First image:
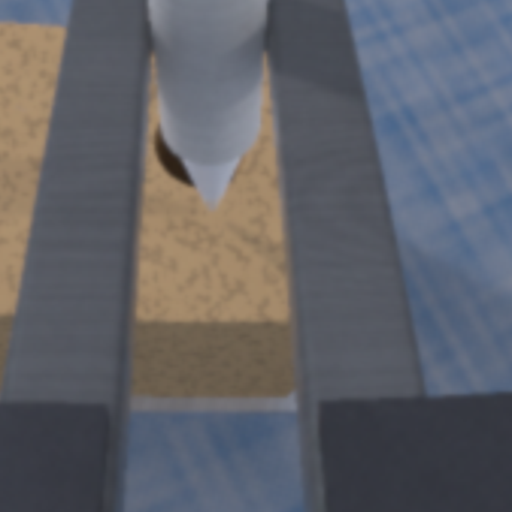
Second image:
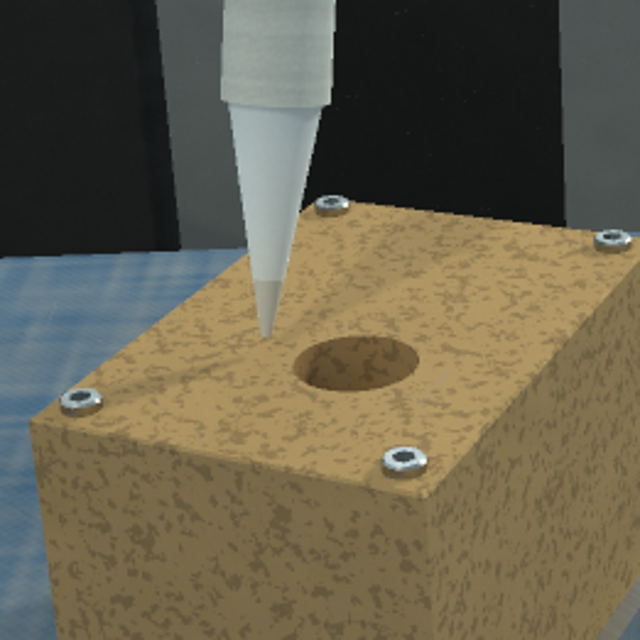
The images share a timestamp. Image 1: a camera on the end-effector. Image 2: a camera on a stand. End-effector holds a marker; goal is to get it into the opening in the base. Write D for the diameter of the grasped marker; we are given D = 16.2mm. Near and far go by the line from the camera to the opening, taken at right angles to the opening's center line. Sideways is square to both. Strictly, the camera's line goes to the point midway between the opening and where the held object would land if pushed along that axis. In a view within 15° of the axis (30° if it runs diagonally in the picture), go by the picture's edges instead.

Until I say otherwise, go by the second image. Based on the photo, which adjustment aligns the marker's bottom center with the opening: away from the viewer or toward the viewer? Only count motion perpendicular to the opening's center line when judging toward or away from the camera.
toward

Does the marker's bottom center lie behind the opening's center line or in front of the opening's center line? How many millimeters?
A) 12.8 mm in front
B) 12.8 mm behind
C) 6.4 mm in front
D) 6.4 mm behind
D

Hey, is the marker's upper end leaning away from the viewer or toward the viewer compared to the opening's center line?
away

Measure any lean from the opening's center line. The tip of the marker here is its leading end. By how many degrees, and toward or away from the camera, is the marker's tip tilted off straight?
12 degrees, toward the camera.

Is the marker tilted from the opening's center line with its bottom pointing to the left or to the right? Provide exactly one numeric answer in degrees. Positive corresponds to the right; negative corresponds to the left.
-7

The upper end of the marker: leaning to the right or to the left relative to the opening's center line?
right
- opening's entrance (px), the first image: (200, 145)
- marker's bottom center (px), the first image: (211, 207)
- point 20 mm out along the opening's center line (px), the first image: (224, 97)
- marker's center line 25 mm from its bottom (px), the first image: (210, 149)
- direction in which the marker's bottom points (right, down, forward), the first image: [0.07, 0.53, 0.85]
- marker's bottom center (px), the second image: (266, 335)
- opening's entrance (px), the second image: (355, 362)
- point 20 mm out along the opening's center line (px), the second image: (346, 237)
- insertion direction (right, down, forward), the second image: [0.08, 0.93, 0.35]
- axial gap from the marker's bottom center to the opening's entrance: 2.5 mm
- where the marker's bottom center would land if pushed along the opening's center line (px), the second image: (267, 351)
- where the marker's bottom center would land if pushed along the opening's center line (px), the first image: (208, 212)
